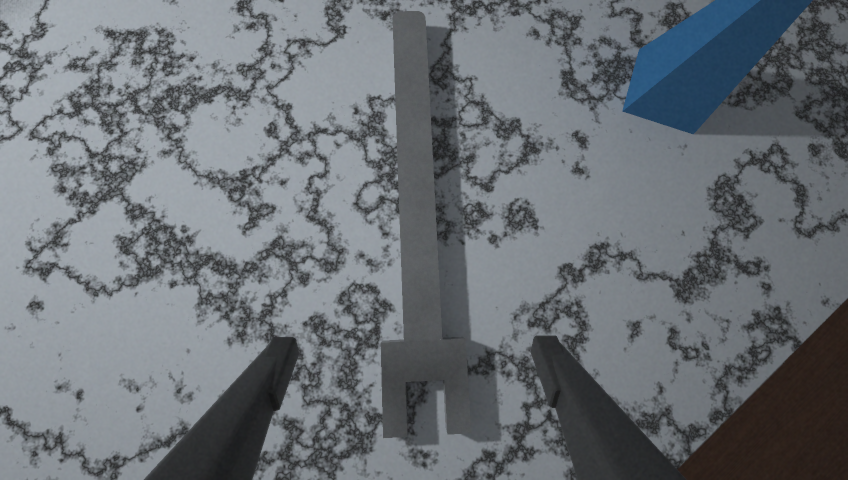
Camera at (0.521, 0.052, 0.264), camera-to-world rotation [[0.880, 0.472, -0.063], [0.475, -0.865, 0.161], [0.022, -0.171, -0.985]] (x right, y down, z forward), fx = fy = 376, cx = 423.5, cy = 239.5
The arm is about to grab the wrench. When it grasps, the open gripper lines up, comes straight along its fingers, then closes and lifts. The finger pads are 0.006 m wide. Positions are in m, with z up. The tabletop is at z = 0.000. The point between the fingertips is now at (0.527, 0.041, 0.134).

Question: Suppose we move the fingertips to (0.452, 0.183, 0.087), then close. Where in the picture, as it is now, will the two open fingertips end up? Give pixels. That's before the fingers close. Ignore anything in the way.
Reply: (346, 23) and (492, 24)

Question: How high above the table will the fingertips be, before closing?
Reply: 0.087 m

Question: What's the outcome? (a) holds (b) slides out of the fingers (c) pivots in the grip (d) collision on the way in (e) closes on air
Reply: e

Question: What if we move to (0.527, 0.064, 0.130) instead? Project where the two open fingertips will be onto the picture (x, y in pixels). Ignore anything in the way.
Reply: (337, 284) and (555, 283)

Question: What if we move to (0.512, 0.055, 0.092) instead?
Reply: (316, 290) and (488, 290)
